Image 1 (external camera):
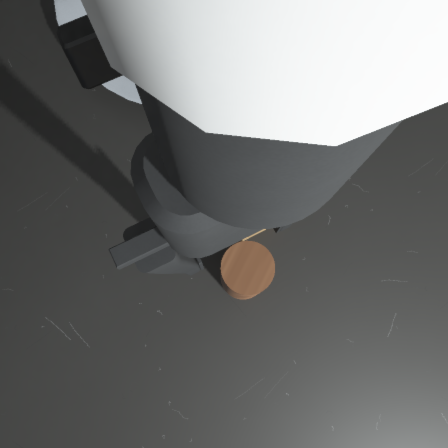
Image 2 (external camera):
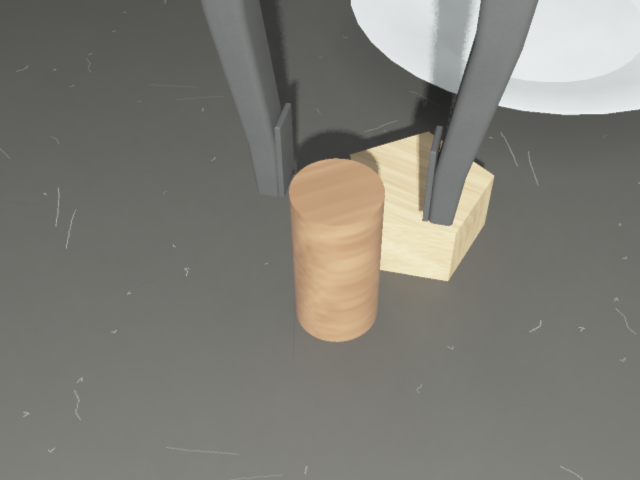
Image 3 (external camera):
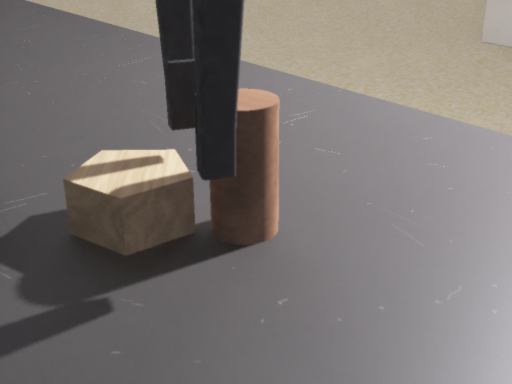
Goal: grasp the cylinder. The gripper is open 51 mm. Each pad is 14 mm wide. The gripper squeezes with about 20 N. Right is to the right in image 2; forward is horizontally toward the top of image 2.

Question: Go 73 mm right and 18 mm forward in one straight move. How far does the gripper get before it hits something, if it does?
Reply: All the way
